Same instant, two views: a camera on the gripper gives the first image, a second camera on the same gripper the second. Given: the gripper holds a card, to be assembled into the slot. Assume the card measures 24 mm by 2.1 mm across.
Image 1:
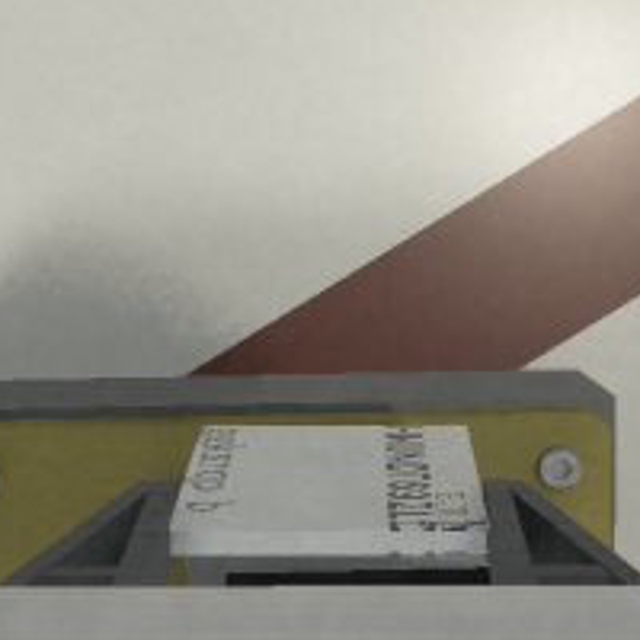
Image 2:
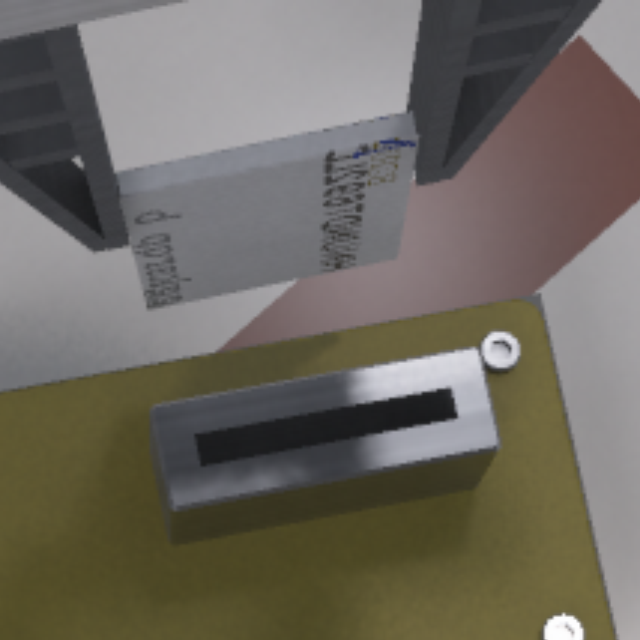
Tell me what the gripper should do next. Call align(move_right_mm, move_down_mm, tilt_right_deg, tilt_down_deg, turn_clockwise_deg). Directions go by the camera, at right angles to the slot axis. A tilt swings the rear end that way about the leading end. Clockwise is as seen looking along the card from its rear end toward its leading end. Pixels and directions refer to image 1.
align(2.7, 14.6, 5, -4, 0)
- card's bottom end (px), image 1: [334, 436]
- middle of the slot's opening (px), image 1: [361, 586]
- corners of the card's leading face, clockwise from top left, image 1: [202, 425], [466, 424], [466, 447], [202, 448]
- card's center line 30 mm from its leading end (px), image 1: [329, 534]
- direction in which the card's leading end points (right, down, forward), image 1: [0.02, -0.19, 0.98]
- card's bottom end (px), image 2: [270, 274]
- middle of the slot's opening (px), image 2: [327, 426]
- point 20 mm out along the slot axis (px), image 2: [347, 355]
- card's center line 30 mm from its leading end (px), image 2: [266, 162]
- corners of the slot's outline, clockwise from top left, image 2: [194, 434], [451, 386], [458, 418], [201, 466]
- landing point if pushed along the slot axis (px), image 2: [269, 283]
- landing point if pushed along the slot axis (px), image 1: [332, 432]
